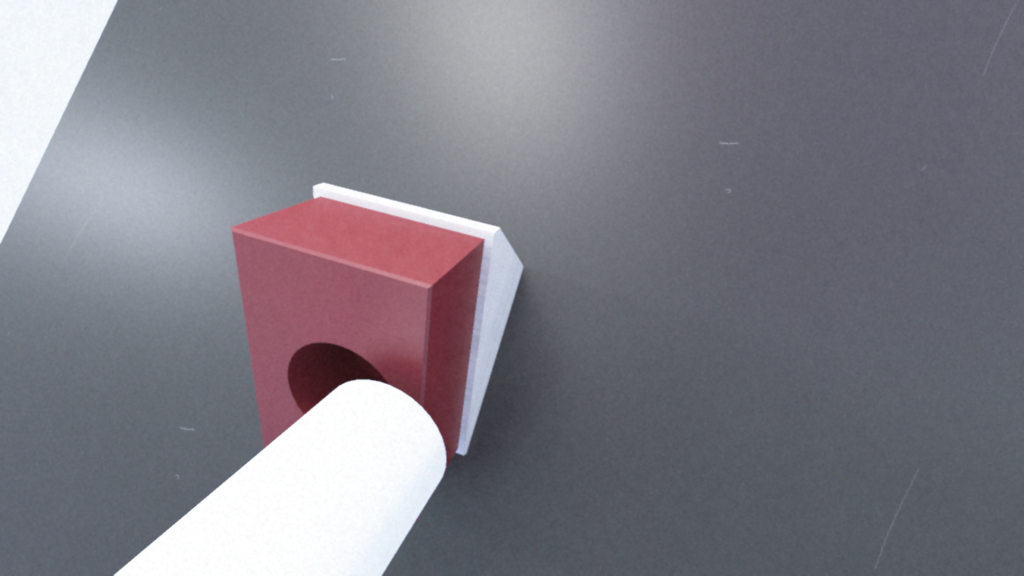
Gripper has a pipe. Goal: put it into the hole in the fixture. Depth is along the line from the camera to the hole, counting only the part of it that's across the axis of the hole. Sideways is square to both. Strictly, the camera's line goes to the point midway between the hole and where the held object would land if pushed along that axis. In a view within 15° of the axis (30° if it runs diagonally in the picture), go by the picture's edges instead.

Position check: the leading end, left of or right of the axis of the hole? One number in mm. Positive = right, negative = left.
15

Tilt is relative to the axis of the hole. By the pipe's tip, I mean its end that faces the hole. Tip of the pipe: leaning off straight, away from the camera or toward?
Away

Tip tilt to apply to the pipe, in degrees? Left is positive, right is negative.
+2°

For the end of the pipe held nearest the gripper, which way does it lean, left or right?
left
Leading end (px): (382, 440)
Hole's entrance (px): (342, 398)
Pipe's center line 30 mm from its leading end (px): (295, 541)
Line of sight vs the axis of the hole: 53 degrees
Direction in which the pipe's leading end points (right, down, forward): [0.31, -0.35, 0.89]
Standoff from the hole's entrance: 8 mm
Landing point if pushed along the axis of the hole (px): (398, 420)
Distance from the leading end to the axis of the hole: 17 mm
